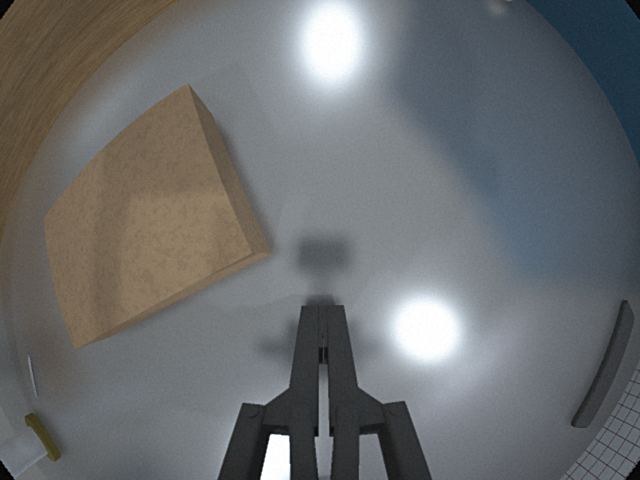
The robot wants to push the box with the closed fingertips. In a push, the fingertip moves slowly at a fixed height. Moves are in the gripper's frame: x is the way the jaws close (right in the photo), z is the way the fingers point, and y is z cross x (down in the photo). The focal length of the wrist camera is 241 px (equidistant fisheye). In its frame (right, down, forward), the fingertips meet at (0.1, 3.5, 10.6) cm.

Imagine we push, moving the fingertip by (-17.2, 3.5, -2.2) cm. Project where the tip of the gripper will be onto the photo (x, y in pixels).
(87, 346)

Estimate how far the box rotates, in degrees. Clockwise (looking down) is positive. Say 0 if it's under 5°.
0
